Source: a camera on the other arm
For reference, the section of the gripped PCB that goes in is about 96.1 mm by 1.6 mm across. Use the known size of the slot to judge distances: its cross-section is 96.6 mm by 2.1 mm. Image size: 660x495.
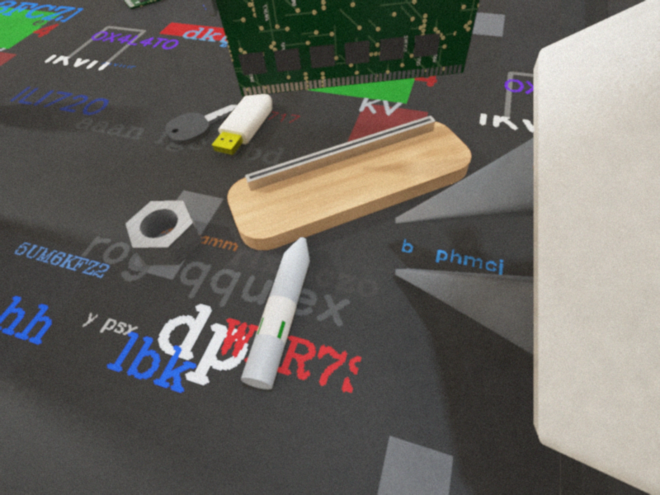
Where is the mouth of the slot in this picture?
(344, 146)
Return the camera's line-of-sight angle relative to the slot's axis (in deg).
50°
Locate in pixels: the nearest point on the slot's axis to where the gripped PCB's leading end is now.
(343, 91)
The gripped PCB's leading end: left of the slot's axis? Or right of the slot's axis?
Right
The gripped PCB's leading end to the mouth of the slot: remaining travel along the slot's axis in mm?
29.7 mm
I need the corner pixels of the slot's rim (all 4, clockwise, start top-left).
(252, 174), (426, 119), (428, 121), (254, 177)
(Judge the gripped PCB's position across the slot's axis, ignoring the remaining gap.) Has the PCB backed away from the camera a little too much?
Yes
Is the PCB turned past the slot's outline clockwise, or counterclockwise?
clockwise
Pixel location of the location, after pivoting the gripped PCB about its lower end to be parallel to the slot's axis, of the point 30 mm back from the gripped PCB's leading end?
(352, 9)
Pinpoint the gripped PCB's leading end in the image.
(352, 84)
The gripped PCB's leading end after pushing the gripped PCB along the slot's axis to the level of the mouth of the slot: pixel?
(352, 139)
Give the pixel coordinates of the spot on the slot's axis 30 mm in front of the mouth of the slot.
(343, 90)
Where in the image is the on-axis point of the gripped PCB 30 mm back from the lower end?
(351, 8)
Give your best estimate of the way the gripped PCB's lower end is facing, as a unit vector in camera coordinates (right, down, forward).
[0.06, 0.59, 0.80]
